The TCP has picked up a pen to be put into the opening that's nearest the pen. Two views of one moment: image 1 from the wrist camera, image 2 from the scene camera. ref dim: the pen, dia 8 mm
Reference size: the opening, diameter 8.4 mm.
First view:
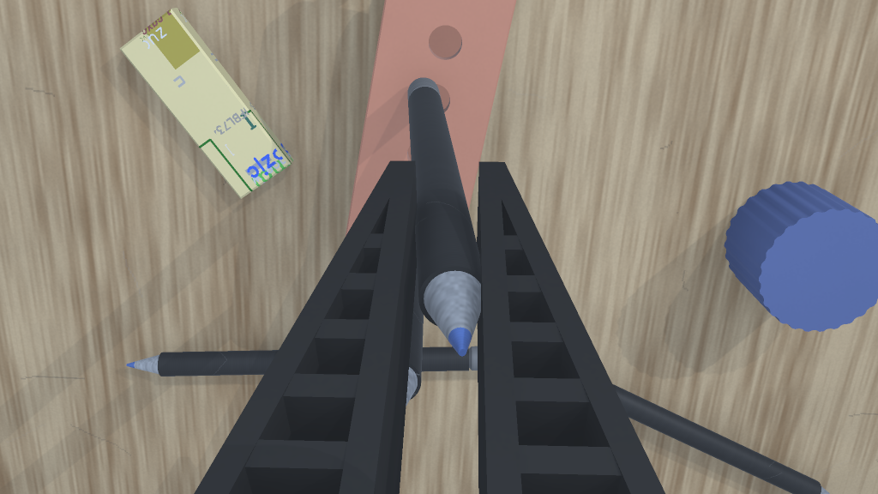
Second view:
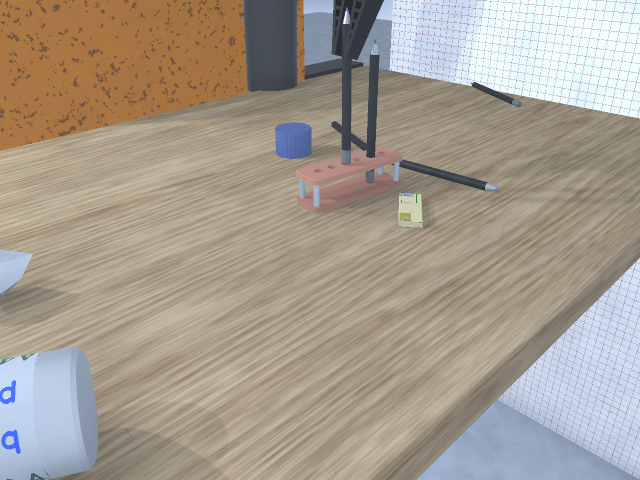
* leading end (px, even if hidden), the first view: (423, 92)
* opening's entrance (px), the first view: (433, 100)
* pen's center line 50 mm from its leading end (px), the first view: (431, 145)
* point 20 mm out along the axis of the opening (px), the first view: (433, 115)
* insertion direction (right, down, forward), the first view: [0.00, -0.36, 0.93]
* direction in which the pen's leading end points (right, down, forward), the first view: [-0.05, -0.39, 0.92]
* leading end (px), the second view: (346, 163)
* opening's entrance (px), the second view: (345, 163)
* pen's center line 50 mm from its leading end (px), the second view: (346, 105)
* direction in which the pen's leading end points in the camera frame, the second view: [0.02, 0.91, 0.42]
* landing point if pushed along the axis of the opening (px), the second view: (346, 164)
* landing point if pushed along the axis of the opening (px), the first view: (423, 91)
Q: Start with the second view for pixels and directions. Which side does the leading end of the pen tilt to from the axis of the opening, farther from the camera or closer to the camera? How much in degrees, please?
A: closer, 3.3°
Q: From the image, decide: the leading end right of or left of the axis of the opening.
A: right
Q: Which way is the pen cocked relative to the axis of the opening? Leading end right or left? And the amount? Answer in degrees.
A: right, 0.8°
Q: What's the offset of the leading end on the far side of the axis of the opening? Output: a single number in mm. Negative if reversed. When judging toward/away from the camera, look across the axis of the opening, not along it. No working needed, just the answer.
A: -3.4
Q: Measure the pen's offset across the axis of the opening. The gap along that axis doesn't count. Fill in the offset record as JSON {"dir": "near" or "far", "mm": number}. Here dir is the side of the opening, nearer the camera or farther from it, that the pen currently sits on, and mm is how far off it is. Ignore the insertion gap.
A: {"dir": "near", "mm": 3.4}
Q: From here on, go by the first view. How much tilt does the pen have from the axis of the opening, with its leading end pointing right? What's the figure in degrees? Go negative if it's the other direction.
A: -2.7
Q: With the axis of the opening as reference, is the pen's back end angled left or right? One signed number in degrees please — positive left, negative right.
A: -2.7
